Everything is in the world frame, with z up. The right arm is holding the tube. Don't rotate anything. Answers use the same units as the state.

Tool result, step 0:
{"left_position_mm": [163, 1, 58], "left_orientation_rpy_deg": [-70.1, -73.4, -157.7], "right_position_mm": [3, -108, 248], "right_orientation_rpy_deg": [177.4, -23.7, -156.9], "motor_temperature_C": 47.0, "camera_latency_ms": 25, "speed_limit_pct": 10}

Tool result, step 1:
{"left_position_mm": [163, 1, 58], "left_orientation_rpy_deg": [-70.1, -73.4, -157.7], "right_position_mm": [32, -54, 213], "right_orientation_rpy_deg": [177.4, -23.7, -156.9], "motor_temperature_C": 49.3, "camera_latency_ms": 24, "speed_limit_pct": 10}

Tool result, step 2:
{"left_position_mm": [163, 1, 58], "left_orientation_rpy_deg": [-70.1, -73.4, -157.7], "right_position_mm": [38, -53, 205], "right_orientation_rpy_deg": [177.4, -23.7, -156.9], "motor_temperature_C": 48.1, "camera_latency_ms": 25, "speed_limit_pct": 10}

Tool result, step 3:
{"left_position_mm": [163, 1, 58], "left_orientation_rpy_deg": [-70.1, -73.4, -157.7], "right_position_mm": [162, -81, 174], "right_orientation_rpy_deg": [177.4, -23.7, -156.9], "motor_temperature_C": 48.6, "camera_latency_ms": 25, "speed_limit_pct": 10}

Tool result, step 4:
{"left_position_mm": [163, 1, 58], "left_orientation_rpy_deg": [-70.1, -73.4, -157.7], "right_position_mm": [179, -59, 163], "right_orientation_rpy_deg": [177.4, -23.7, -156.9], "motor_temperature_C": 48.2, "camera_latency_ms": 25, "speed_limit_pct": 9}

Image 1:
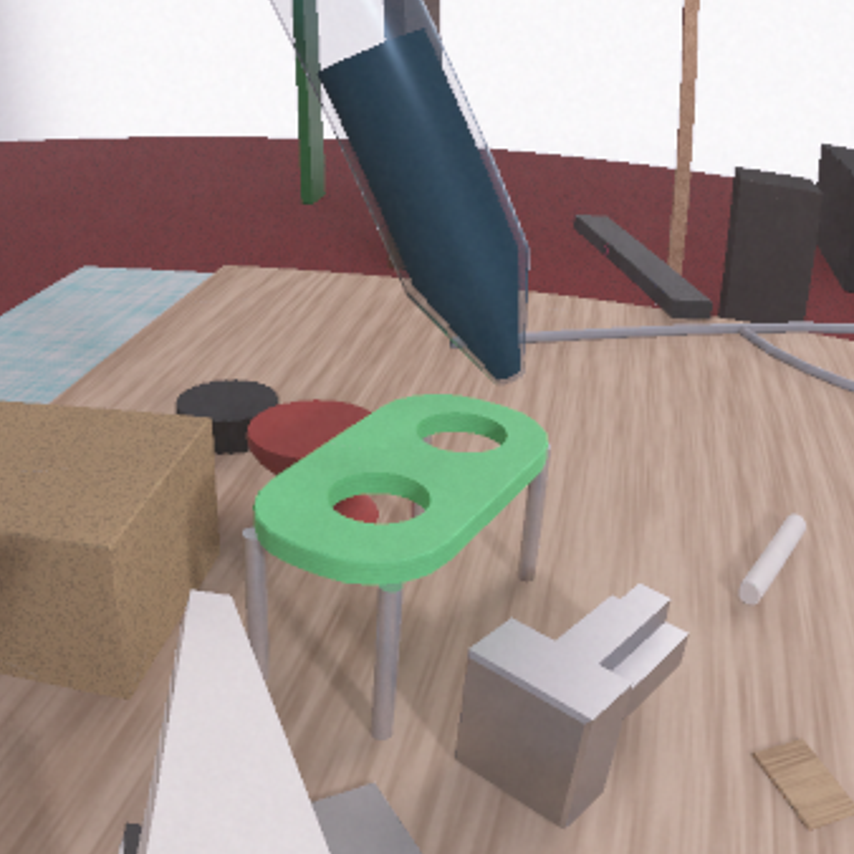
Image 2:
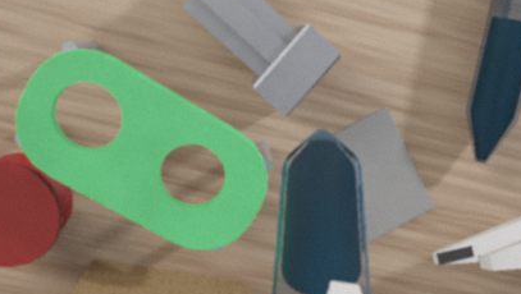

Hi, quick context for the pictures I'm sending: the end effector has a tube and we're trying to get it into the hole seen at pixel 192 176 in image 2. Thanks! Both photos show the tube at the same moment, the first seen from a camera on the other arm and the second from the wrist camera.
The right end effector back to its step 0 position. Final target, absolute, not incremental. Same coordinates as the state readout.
[3, -108, 248]
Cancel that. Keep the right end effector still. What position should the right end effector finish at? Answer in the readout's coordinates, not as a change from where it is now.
[179, -59, 163]
